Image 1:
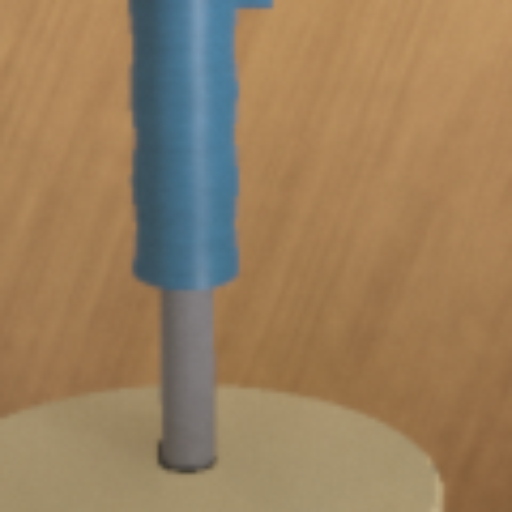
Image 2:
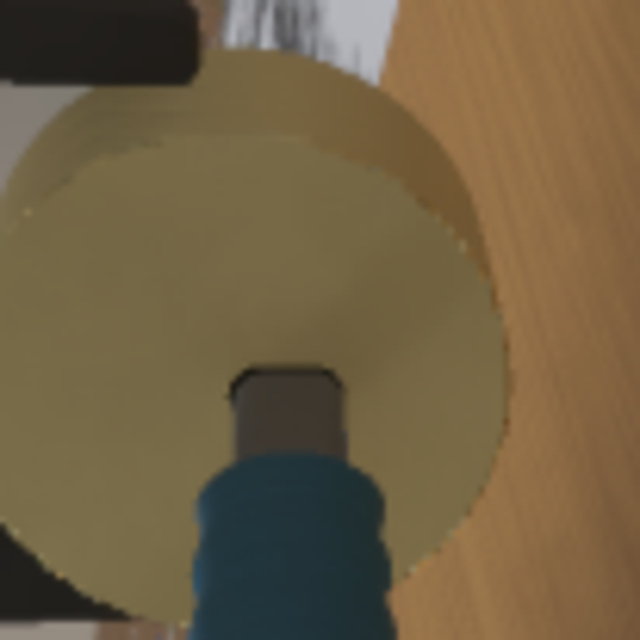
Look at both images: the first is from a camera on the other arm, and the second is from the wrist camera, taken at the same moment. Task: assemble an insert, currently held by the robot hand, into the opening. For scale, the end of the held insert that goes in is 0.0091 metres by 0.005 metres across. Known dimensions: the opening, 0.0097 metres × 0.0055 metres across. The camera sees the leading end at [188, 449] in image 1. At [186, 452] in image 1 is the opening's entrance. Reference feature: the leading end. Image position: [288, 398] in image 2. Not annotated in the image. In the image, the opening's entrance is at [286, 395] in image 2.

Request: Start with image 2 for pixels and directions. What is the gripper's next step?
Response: It's lined up and straight, so push it straight in.
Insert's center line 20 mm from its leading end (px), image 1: [185, 243]
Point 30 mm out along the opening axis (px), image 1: [181, 139]
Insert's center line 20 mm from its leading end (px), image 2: [290, 527]
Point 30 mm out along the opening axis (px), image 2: [288, 601]
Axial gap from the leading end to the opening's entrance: 0.02 cm
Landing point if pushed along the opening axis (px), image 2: [288, 397]
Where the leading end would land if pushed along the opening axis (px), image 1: [188, 451]
